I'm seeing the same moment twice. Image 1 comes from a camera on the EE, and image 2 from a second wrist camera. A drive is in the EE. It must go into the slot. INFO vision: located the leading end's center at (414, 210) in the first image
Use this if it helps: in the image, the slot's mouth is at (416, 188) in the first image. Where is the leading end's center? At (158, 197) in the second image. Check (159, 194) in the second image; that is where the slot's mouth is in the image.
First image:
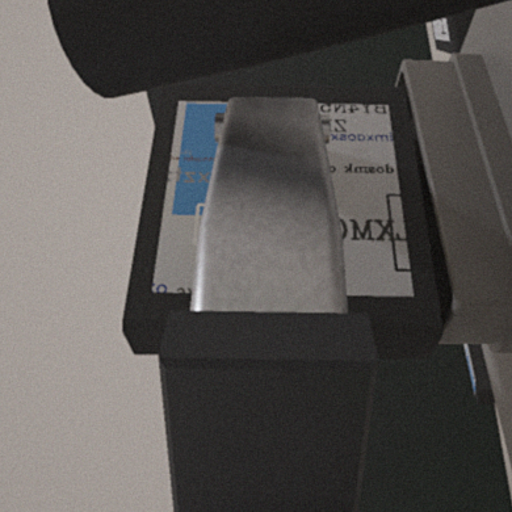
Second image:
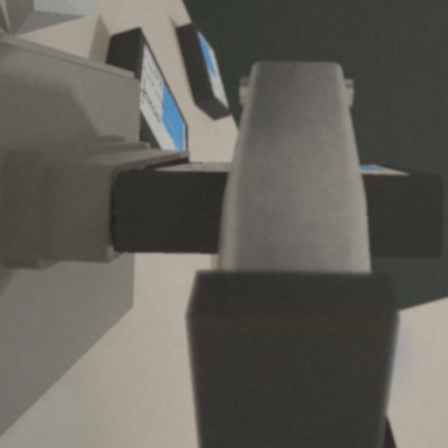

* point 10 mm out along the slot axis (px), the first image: (375, 187)

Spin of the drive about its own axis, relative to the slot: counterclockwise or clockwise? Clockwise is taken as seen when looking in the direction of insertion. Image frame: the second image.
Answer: clockwise
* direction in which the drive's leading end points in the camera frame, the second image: [-1.00, -0.02, -0.01]

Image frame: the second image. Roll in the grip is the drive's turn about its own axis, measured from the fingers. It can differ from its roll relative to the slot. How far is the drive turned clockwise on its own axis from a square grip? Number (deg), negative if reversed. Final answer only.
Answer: 27.0

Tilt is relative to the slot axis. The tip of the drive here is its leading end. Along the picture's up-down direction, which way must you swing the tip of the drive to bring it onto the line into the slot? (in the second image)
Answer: Upward
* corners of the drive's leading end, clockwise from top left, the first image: (404, 83), (444, 334), (426, 362), (393, 124)

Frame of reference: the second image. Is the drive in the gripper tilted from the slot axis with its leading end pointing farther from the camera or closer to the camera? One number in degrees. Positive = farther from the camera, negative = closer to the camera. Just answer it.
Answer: -1.6

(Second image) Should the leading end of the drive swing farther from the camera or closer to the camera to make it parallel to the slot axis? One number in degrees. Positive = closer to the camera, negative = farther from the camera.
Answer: -1.6
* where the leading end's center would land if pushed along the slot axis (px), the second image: (152, 197)
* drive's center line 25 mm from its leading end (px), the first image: (308, 208)

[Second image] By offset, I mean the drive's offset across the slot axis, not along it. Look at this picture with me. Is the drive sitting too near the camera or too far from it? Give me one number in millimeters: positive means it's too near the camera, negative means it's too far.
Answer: +6 mm
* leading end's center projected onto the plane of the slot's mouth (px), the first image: (420, 210)
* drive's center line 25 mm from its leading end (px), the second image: (259, 199)
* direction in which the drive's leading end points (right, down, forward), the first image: [1.00, 0.02, 0.01]

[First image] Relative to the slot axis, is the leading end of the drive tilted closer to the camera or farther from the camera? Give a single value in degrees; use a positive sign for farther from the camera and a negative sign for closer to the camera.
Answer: -2.6
